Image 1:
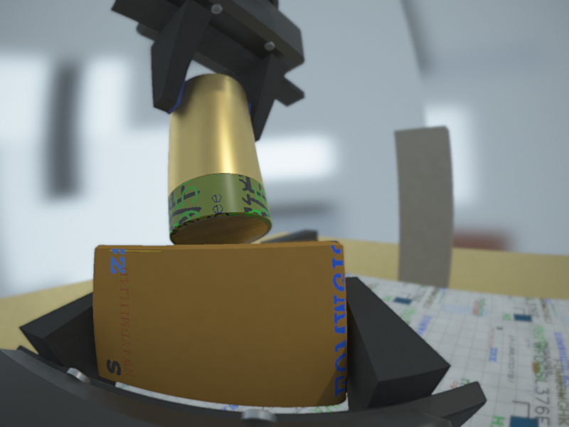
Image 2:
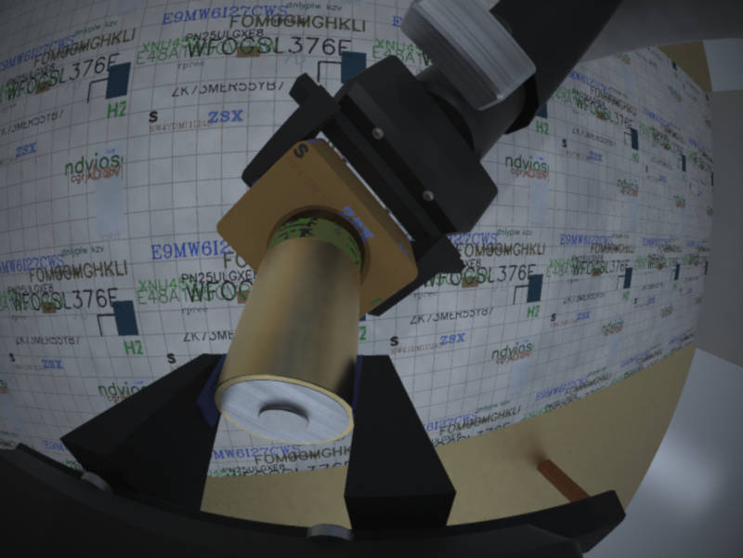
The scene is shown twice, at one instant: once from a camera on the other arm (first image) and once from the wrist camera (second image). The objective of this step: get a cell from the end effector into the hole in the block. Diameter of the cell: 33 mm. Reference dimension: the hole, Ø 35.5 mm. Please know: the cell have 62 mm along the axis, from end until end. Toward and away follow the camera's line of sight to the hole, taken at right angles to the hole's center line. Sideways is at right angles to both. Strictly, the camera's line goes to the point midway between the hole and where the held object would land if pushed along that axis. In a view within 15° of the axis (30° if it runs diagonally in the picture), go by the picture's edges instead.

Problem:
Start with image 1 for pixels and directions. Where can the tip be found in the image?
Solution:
(221, 236)
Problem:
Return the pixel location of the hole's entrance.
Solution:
(217, 254)
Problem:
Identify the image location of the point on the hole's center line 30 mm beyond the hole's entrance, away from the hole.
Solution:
(220, 167)
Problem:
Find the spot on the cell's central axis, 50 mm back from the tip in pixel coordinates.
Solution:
(209, 120)
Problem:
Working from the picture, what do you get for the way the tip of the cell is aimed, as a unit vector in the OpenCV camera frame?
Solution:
[0.21, 0.90, -0.38]
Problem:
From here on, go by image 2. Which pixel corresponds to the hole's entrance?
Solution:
(317, 257)
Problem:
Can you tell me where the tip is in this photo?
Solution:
(314, 258)
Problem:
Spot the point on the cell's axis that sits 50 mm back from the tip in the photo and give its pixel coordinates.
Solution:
(290, 377)
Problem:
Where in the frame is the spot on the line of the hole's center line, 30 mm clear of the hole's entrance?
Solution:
(300, 295)
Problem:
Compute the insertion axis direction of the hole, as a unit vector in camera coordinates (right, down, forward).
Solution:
[0.02, -0.43, 0.90]
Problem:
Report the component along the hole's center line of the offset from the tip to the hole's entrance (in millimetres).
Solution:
6 mm
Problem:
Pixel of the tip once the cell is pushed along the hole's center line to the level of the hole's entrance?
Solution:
(316, 252)
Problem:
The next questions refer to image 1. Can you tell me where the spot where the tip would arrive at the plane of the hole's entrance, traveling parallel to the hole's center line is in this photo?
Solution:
(221, 254)
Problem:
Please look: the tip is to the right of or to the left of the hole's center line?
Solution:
right
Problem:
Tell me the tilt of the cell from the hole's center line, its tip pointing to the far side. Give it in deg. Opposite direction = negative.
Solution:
-11
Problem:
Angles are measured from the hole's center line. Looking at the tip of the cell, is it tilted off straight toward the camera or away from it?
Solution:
Toward
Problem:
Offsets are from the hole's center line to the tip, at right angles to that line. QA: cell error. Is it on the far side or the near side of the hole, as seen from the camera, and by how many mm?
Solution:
Near side, 2 mm
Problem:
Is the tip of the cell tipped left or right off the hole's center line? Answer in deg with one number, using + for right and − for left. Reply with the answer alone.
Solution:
8
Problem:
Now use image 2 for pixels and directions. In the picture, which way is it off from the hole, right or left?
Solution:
left
